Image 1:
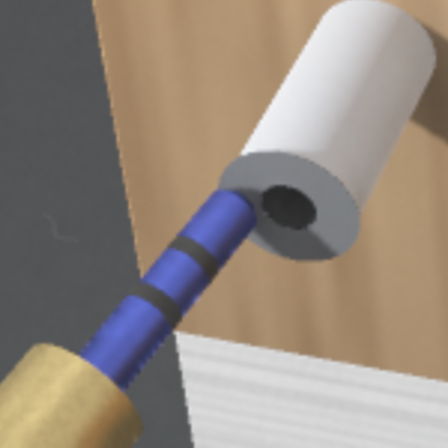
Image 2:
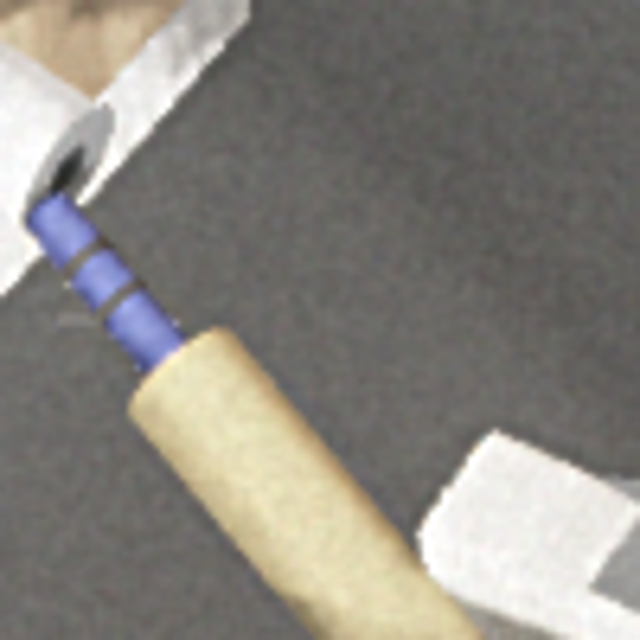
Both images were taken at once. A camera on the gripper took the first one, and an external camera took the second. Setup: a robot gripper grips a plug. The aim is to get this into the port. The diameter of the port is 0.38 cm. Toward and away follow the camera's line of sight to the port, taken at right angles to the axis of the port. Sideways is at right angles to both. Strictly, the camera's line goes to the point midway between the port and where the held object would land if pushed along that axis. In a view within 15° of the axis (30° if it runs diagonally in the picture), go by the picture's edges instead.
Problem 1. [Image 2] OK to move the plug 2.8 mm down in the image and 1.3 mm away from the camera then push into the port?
Not yet. That move goes the wrong way. Tilt the plug's back end 16 degrees up in the image, pivoting on its leading end. Move the plug 2.8 mm up in the image and 1.3 mm away from the camera. Then guide it straight in.
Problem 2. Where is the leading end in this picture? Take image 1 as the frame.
(239, 202)
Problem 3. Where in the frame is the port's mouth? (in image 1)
(289, 206)
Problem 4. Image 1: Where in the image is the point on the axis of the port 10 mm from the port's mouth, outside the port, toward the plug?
(218, 335)
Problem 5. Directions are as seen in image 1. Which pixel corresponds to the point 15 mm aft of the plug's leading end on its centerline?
(73, 407)
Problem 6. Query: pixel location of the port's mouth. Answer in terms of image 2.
(67, 168)
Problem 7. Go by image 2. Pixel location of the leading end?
(42, 206)
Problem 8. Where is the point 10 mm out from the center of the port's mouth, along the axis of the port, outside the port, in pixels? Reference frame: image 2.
(193, 252)
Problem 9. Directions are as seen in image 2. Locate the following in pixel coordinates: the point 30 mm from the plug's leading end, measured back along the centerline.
(340, 565)
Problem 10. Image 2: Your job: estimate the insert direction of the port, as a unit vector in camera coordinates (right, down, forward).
[-0.81, -0.49, 0.32]
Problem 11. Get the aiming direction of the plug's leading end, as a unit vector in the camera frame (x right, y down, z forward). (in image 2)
[-0.63, -0.70, 0.32]
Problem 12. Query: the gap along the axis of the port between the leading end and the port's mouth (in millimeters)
0.5 mm
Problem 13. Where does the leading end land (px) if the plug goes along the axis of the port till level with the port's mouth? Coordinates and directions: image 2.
(36, 202)
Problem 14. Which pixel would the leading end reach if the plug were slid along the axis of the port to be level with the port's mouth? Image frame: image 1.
(242, 197)
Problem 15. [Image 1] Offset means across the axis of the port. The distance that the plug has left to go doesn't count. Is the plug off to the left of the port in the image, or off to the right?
It's off to the left.
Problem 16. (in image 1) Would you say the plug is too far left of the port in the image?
Yes
